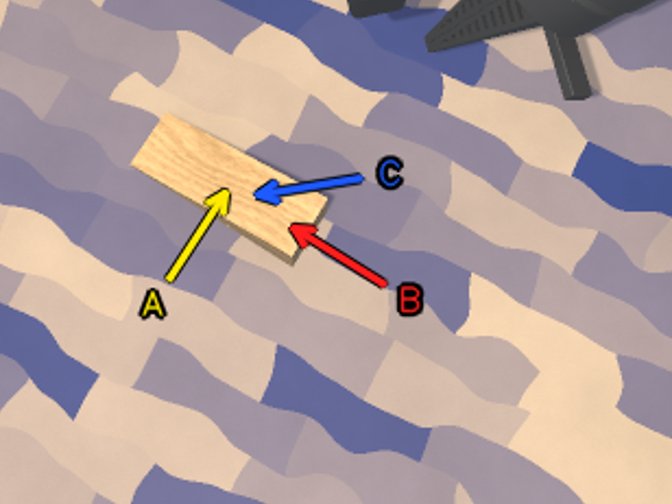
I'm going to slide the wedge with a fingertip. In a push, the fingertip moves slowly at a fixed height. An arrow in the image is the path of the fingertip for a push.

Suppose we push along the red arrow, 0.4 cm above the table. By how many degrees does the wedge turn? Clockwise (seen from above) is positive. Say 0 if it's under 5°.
0
